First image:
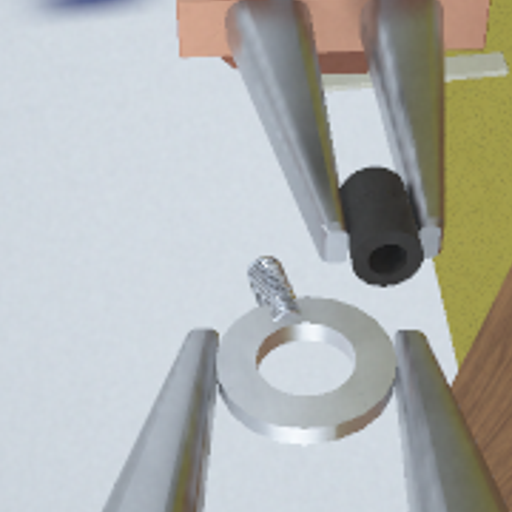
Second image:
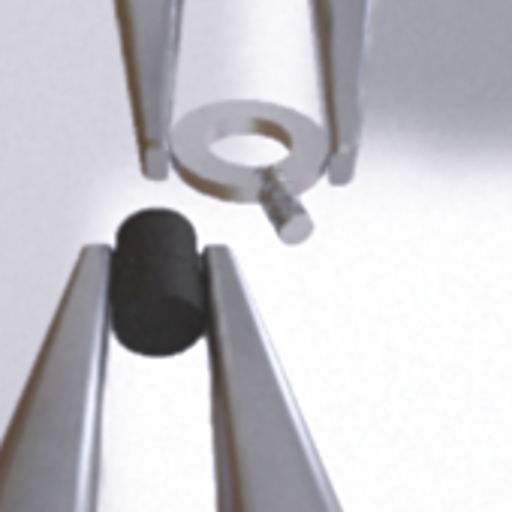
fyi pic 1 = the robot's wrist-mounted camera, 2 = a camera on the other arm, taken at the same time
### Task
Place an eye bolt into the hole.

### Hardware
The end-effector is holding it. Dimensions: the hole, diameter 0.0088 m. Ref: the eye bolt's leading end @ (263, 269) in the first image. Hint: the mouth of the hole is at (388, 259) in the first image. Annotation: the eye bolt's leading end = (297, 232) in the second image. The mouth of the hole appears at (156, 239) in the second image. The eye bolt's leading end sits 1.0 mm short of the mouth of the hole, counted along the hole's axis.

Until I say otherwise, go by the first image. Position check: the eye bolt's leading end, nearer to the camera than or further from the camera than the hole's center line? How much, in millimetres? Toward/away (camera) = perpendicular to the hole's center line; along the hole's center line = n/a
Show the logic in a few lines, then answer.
The first image: tip at (263, 269), hole at (388, 259)
The second image: tip at (297, 232), hole at (156, 239)
Let g be the gap along the axis, d the offset away from the first image's camera, and s the offset to the right in the first image
s ≈ -26.7 mm
In the first image it looks -4.0 mm out along the axis: 0.67 g + 0.73 d + 0.08 s = -4.0
In the second image it looks 0.4 mm out along the axis: 0.63 g - 0.77 d + 0.11 s = 0.4
Solving: g = 1.0 mm, d = -3.5 mm
=> 3.5 mm nearer
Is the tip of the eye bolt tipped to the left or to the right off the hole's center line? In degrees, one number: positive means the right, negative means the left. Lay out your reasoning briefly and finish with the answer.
Tip at (263, 269)
30 mm back along its center line: (307, 368)
If it were straight, that would be at (271, 374)
The difference has a component of 35.4 px to the right
At about 5.29 px/mm, that's 35.4 / 5.29 = 6.7 mm
Its back end leans asin(6.7 / 30) = 13° that way, so its tip points to the left
=> -13
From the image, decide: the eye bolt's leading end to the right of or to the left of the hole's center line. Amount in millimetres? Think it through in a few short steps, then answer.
Tip at (263, 269), hole at (388, 259)
Gap along the axis ≈ 1.0 mm
Pushed straight in, it lands at (263, 266)
Its miss has a component of 124.4 px to the left
Scale that way ≈ 4.65 px/mm
Offset = 124.4 / 4.65 = 26.8 mm
=> 26.8 mm left
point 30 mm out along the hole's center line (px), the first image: (412, 361)
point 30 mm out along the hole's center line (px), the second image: (154, 151)
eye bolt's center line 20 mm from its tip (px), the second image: (263, 174)
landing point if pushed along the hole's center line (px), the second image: (298, 235)
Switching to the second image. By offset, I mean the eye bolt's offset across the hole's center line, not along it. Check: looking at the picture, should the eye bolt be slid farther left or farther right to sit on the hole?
Farther left
